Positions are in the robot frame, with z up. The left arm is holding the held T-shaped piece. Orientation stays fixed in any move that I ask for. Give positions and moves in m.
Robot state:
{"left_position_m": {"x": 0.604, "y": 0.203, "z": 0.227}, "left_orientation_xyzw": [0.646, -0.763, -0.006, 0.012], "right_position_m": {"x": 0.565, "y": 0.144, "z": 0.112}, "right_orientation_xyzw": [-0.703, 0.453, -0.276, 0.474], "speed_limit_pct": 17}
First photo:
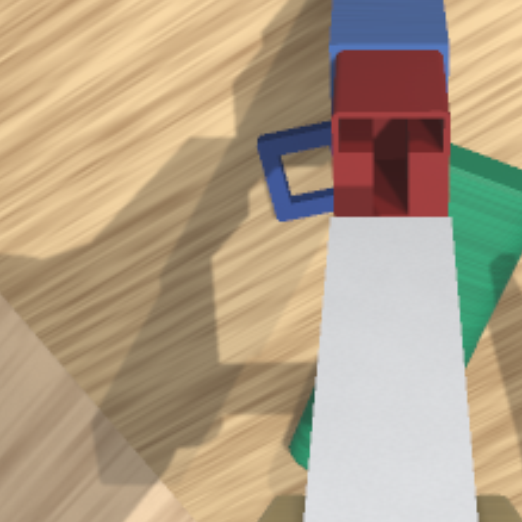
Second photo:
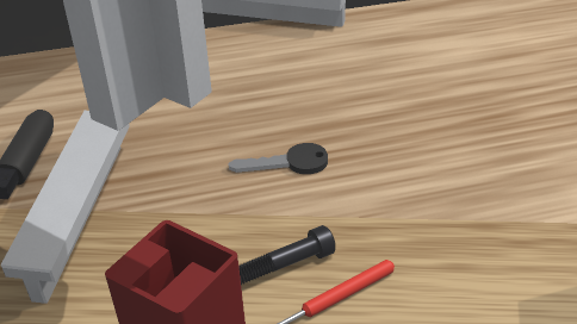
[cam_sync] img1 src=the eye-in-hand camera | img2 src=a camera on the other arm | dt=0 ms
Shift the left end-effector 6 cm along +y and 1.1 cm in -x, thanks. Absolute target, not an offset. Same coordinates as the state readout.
{"x": 0.593, "y": 0.263, "z": 0.227}
